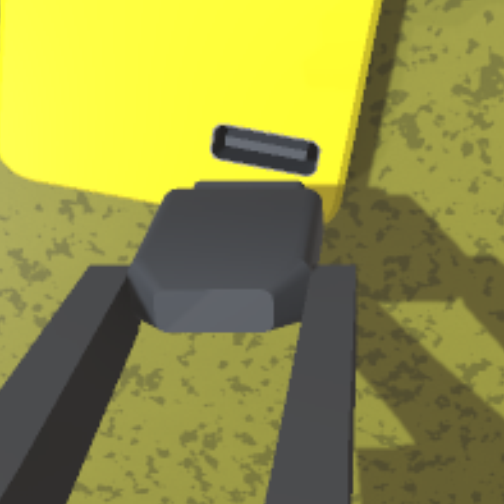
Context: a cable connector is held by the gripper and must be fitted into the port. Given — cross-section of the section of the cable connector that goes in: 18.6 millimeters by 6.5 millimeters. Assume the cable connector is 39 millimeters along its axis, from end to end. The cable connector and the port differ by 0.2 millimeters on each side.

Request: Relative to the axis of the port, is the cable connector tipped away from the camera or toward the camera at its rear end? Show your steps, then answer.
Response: Tip at [249, 198]
30 mm back along its center line: [223, 281]
If it were straight, that would be at [218, 303]
The difference has a component of 21.7 px toward the camera
At about 5.77 px/mm, that's 21.7 / 5.77 = 3.8 mm
Its rear end leans asin(3.8 / 30) = 7° that way, so its tip points away from the camera
So: toward

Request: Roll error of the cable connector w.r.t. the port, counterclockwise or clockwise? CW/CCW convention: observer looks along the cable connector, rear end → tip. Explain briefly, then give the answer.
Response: Across its tip, its midline runs from [193, 198] to [306, 197]
Matched to the port, that would run from [194, 187] to [305, 208]
So it's rolled about 12° counterclockwise
So: counterclockwise

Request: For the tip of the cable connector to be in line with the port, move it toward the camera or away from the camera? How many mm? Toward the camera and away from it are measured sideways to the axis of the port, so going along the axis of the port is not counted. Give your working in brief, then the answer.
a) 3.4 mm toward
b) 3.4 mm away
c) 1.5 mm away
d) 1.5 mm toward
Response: Tip at [249, 198], port at [265, 150]
Gap along the axis ≈ 19.6 mm
Pushed straight in, it lands at [266, 143]
Its miss has a component of 7.1 px toward the camera
Scale that way ≈ 4.85 px/mm
Offset = 7.1 / 4.85 = 1.5 mm
So: c

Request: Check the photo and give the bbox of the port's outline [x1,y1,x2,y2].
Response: [210, 123, 320, 176]

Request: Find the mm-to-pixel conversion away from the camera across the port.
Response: 4.8

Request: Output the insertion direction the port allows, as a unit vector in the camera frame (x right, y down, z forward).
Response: [0.03, -0.45, 0.89]
